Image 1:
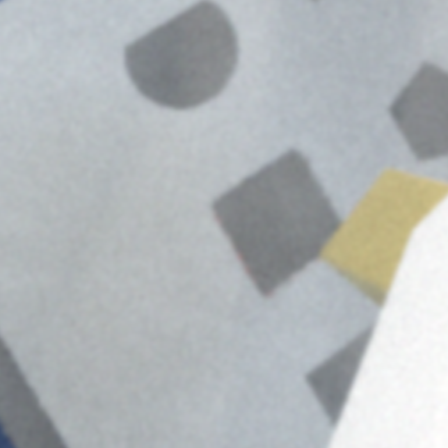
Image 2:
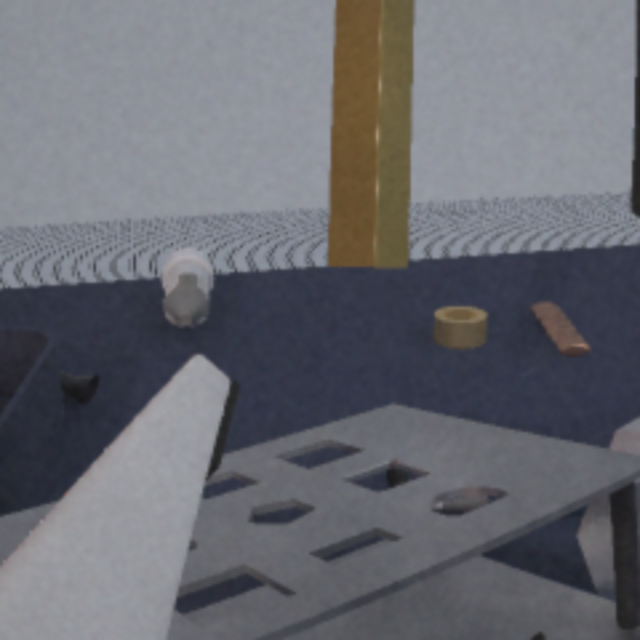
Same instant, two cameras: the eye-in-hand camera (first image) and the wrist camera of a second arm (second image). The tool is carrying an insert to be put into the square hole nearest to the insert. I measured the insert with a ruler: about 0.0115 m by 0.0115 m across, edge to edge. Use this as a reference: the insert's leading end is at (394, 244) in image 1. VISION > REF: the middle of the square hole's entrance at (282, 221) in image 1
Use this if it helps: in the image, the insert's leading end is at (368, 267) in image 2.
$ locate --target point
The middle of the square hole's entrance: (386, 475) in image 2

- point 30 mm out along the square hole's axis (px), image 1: (372, 213)
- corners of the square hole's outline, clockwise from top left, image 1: (211, 205), (299, 146), (352, 235), (265, 298)
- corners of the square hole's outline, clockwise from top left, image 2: (340, 478), (392, 460), (433, 472), (379, 491)
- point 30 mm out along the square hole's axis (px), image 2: (367, 325)
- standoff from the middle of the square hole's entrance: 41 mm
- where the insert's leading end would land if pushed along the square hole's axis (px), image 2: (393, 468)
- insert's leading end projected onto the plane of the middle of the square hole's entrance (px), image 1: (269, 250)
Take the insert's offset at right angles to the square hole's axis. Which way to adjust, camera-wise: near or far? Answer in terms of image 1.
Far.
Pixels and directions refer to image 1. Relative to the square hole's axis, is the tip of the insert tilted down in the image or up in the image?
up
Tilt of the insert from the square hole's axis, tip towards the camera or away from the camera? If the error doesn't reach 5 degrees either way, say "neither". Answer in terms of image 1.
away
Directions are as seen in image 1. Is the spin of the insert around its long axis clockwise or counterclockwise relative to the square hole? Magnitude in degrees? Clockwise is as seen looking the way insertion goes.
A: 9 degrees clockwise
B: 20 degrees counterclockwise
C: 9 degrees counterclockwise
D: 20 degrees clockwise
B
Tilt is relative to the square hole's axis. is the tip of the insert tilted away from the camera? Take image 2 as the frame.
no
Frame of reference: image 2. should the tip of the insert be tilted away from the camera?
yes
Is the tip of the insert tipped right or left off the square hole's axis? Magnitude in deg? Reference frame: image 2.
8 degrees left
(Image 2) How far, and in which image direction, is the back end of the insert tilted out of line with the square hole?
8° to the right
